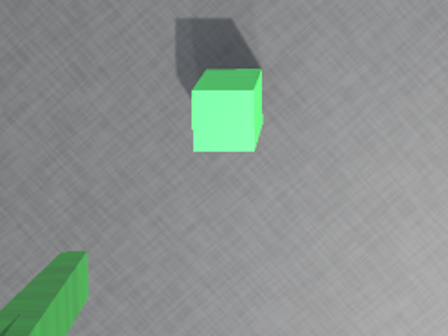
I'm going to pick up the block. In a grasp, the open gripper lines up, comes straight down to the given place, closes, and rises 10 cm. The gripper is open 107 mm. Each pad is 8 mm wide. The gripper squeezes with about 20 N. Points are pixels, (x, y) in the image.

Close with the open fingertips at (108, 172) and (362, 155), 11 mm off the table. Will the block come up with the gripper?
No.
